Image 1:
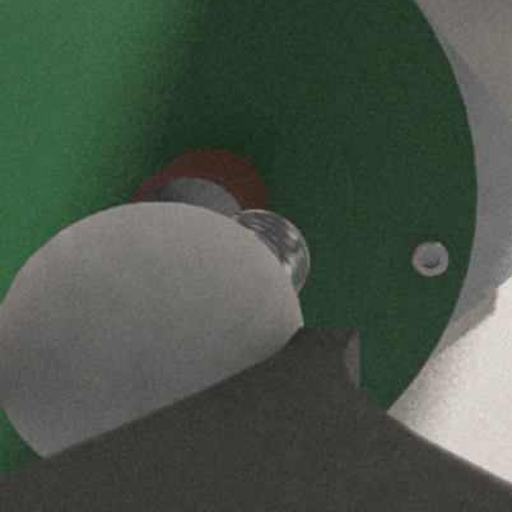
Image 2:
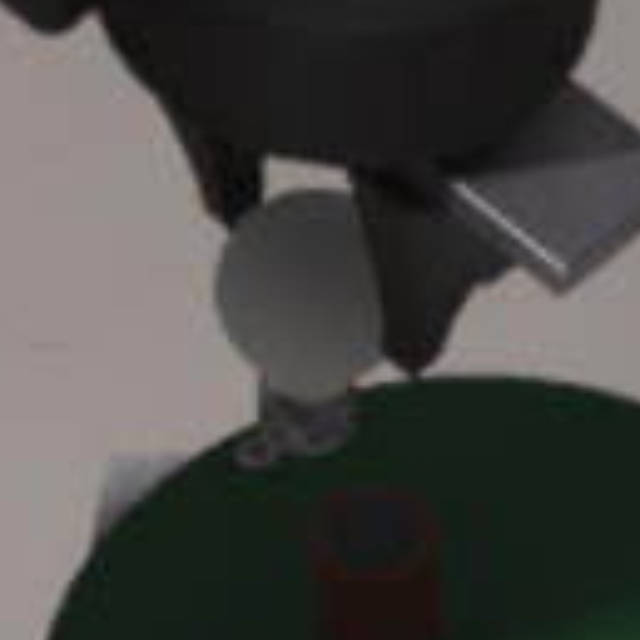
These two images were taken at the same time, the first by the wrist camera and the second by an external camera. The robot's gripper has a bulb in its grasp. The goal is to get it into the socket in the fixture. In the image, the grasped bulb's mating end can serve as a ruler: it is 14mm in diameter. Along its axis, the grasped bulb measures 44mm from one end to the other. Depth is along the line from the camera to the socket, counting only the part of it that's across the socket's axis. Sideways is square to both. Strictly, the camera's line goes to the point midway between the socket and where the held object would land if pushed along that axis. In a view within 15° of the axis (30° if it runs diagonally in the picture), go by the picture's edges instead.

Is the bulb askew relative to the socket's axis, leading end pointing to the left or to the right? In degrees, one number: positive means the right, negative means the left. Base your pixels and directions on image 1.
+10

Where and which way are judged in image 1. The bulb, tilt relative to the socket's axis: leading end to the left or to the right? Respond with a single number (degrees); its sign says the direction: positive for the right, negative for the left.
+10
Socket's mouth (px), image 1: (191, 228)
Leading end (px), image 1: (260, 257)
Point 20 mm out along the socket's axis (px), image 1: (160, 266)
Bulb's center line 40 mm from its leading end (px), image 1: (109, 380)
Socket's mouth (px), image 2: (371, 532)
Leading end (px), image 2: (305, 417)
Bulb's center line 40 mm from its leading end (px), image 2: (319, 245)
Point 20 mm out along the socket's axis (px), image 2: (359, 436)
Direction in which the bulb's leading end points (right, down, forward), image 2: [-0.16, 0.61, 0.78]
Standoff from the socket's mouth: 15.6 mm
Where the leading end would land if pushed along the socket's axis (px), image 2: (315, 492)
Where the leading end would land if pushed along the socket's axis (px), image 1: (272, 229)

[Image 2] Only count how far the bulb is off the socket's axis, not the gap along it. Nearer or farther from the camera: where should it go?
nearer

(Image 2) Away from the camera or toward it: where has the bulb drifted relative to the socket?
Away from it

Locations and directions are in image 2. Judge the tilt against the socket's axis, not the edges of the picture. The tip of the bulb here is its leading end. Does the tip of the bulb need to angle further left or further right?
Further right

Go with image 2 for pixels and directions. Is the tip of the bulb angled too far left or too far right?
Too far left
